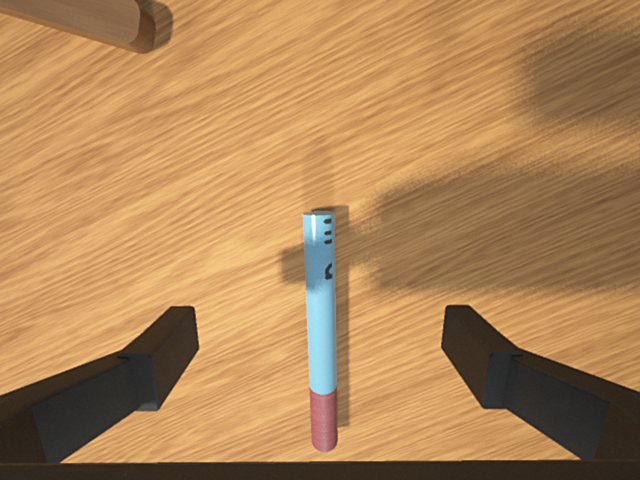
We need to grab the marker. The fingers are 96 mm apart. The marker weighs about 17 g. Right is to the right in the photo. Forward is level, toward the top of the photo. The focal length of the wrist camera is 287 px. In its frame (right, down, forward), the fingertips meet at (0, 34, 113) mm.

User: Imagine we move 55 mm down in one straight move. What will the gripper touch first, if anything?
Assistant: The table

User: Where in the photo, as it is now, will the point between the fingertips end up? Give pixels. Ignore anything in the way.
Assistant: (319, 277)
